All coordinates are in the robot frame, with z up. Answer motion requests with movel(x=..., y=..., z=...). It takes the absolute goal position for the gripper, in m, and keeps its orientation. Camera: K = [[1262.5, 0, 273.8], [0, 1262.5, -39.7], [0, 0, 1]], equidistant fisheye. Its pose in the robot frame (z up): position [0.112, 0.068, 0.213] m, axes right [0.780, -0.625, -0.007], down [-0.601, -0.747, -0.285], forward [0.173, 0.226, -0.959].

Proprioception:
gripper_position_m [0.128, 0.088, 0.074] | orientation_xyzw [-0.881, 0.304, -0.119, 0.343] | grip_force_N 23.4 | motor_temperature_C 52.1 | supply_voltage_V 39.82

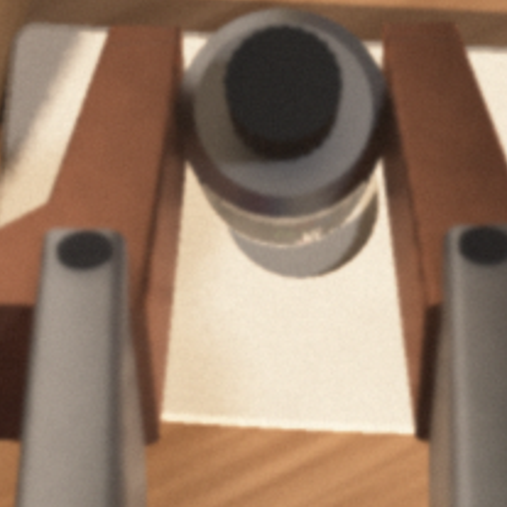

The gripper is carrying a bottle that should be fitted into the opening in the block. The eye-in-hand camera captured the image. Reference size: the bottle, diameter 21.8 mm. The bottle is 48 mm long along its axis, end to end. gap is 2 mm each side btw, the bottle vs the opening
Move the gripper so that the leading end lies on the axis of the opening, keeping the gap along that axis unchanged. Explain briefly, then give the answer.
Now at [0.128, 0.088, 0.074]
Move by [0.002, -0.002, 0.000]
x: 0.128 + 0.002 = 0.130
y: 0.088 - 0.002 = 0.086
z: 0.074 + 0.000 = 0.074
=> movel(x=0.130, y=0.086, z=0.074)

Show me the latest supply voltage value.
39.82 V

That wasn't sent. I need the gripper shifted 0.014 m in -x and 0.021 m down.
movel(x=0.114, y=0.088, z=0.053)
